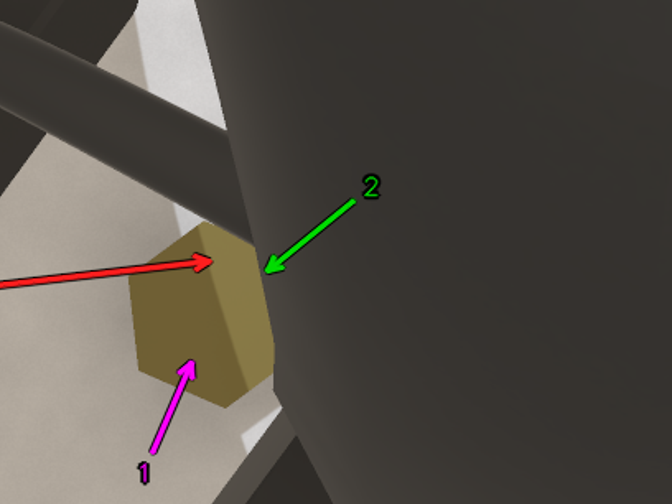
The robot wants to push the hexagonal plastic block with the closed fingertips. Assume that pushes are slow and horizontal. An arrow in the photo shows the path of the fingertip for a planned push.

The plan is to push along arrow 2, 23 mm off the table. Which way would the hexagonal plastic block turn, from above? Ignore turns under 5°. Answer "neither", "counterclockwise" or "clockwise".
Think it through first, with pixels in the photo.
The push goes from (353, 201) to (268, 270).
In the photo, it goes mostly left.
The center of mass is at (214, 315).
The push's line passes through the center of mass.
Pushing left, through the center of mass, slides it with almost no turn.
Answer: neither
